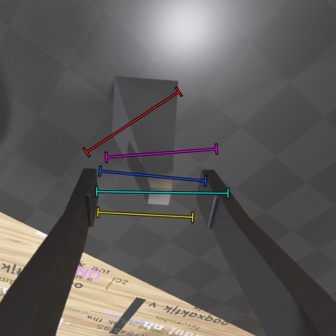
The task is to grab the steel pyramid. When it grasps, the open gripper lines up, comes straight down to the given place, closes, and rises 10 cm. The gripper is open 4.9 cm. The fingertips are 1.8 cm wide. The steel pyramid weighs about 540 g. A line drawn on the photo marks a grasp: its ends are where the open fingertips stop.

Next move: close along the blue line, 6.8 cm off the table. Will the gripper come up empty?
No
